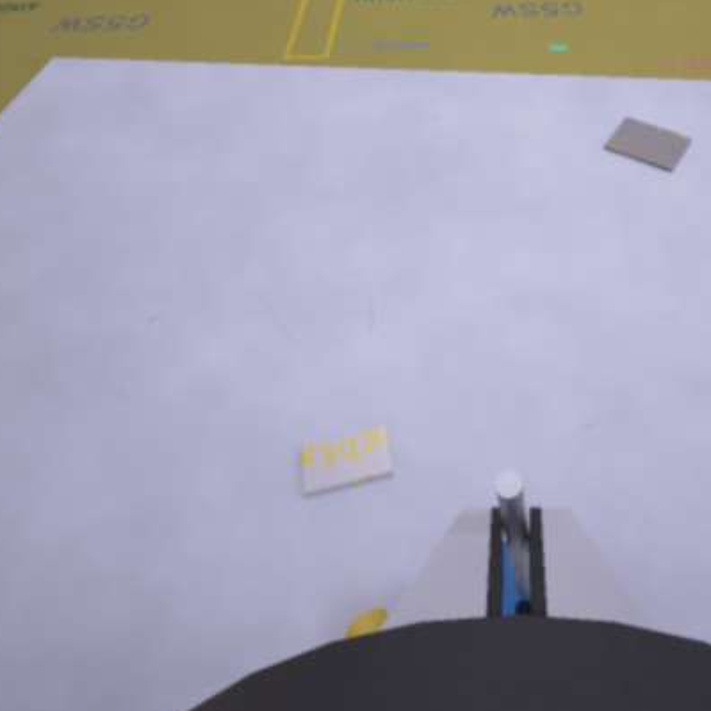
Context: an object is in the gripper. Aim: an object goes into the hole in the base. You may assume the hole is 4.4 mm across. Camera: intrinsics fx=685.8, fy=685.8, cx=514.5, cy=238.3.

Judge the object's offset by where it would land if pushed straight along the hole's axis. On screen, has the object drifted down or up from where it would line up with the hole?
Up
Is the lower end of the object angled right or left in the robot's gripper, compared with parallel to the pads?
right
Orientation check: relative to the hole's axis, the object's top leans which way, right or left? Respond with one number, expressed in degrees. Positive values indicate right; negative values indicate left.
-2.9
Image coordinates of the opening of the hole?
(524, 609)
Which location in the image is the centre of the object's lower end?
(526, 588)
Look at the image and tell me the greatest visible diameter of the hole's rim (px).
22 px
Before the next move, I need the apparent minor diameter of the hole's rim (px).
20 px
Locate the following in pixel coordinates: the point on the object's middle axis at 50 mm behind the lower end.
(510, 496)
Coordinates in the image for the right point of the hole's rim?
(534, 609)
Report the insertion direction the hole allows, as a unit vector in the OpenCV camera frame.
[0.01, 0.67, 0.74]
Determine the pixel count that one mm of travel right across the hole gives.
4.5
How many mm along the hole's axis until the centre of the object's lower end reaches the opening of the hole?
Can't tell exactly from nearly end-on: probably 3 to 22 mm. A look from the side would help.
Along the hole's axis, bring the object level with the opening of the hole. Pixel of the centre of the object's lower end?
(526, 602)
